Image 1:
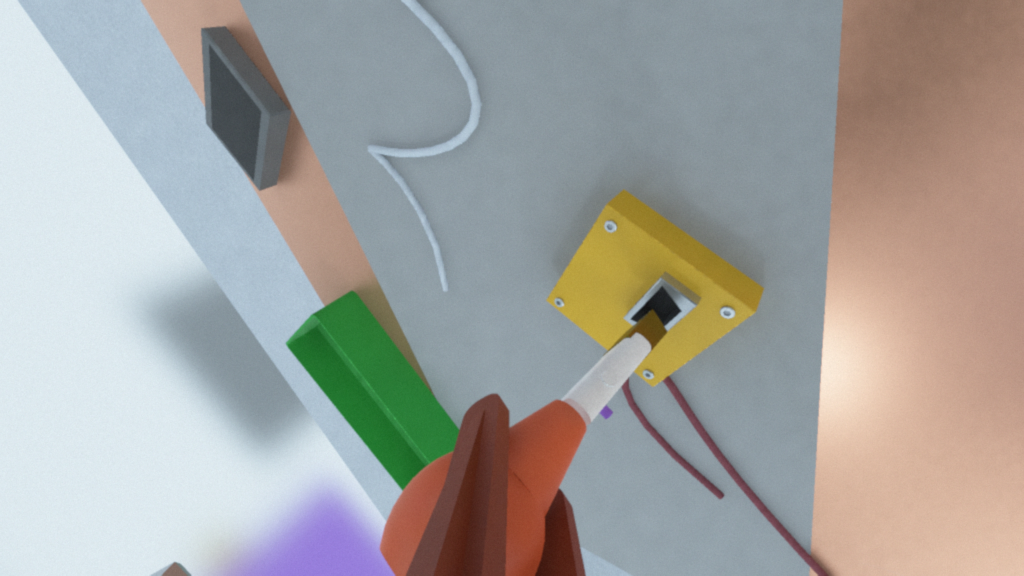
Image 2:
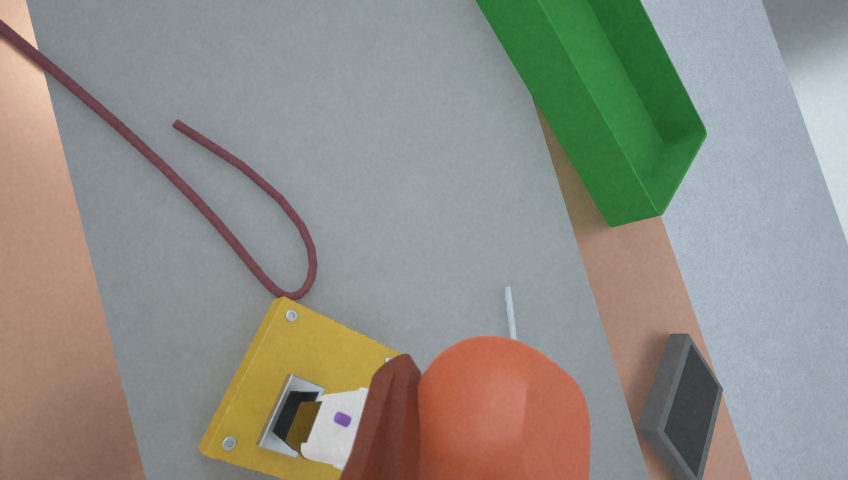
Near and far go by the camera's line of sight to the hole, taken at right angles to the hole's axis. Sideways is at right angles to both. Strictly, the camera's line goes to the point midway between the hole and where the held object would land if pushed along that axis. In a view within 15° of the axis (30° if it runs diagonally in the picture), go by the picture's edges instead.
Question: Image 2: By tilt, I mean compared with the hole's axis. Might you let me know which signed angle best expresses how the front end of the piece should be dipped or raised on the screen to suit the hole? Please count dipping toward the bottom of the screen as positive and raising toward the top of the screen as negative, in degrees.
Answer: -9°

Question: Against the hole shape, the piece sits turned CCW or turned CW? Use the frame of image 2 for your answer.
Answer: CW

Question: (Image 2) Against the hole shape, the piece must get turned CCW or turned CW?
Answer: CCW

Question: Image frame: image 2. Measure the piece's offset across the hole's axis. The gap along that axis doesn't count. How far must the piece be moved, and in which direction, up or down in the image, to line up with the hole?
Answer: 1.8 mm up

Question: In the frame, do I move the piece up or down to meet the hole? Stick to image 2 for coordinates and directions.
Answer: up

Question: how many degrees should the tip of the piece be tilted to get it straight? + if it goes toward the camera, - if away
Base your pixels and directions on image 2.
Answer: -6°
